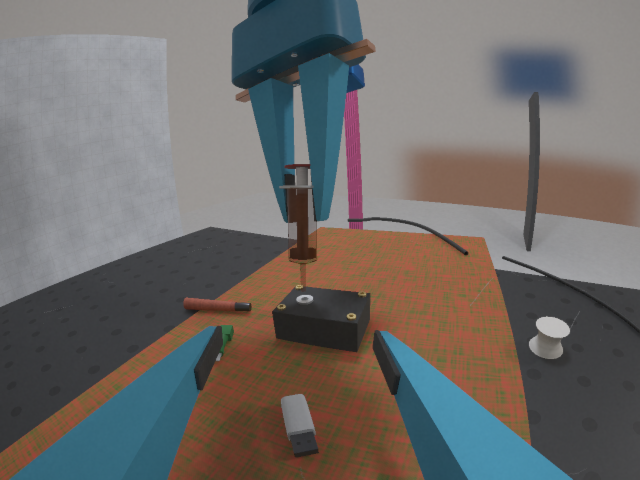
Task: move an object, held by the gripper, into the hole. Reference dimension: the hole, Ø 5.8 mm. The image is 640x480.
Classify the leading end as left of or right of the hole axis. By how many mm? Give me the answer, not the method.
0 mm

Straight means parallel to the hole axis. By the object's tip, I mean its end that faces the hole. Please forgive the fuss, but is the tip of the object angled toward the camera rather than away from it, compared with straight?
Yes

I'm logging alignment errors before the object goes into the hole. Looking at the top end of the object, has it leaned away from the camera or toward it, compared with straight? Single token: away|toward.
away

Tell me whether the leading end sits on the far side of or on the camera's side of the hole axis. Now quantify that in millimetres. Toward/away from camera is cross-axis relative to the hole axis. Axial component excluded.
0 mm

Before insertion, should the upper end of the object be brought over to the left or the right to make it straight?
left

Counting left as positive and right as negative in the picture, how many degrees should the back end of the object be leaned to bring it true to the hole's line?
4°

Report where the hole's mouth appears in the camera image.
(304, 298)

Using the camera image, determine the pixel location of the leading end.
(303, 291)

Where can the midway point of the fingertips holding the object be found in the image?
(305, 221)

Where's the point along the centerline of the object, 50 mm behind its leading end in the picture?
(302, 225)

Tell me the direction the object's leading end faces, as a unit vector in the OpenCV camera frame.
[0.01, 0.99, 0.14]

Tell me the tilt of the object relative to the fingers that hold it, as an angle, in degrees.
5°

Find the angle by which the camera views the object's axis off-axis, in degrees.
72°

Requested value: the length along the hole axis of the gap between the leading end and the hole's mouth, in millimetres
7 mm

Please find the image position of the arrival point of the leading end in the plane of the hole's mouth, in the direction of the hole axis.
(304, 299)
